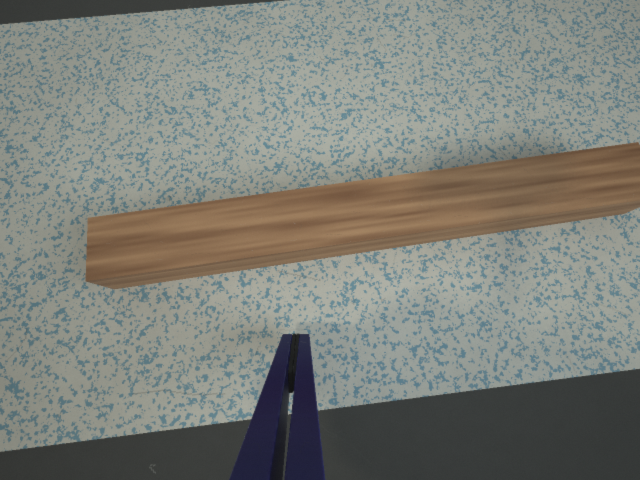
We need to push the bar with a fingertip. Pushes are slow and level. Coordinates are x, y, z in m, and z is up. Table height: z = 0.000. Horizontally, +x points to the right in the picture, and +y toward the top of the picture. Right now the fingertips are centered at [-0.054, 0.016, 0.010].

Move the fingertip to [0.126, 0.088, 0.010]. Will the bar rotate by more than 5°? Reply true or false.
false
